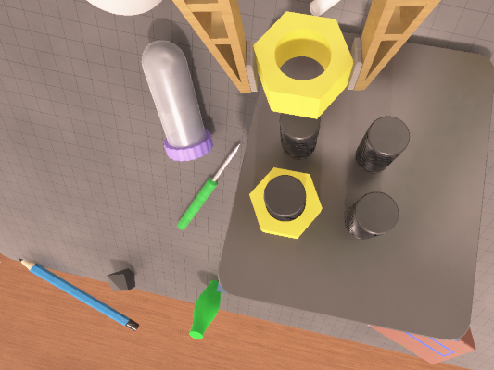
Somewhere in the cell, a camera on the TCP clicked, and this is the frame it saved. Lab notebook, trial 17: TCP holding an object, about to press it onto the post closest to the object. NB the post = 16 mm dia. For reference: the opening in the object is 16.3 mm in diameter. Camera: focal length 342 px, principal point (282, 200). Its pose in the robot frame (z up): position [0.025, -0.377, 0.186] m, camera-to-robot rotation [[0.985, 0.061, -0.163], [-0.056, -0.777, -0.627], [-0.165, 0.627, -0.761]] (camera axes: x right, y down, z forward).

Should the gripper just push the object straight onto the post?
Not yet. Shift the object 6.3 mm toward the viewer. Then guide it straight on.

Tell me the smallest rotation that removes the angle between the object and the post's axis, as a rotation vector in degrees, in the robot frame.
[0, 0, 0]

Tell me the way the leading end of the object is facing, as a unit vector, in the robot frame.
[-0.12, -0.75, -0.64]

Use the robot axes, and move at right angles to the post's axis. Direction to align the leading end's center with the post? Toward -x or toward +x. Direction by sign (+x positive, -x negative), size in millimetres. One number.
0.5

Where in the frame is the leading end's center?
(301, 79)

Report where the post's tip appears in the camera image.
(300, 119)

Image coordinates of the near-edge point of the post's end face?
(299, 137)

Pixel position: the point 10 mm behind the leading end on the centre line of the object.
(302, 61)

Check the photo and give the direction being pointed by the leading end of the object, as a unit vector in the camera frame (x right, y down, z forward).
[0.03, 0.17, 0.98]

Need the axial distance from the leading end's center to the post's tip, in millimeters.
17.7 mm

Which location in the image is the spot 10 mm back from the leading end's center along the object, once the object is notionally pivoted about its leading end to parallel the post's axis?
(302, 61)

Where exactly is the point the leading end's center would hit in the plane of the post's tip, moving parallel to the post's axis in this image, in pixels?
(300, 103)
